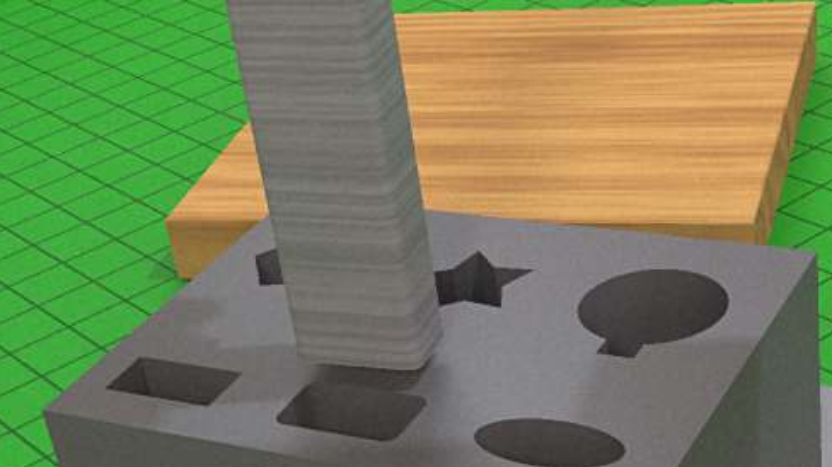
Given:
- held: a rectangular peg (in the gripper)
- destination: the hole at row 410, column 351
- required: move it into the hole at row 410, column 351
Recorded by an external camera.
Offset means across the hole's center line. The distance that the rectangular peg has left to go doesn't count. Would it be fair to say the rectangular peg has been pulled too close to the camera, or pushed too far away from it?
pushed
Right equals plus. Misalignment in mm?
5.1 mm
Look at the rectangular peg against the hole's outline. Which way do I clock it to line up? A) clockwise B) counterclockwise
A
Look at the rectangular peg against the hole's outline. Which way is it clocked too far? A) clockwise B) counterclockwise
B
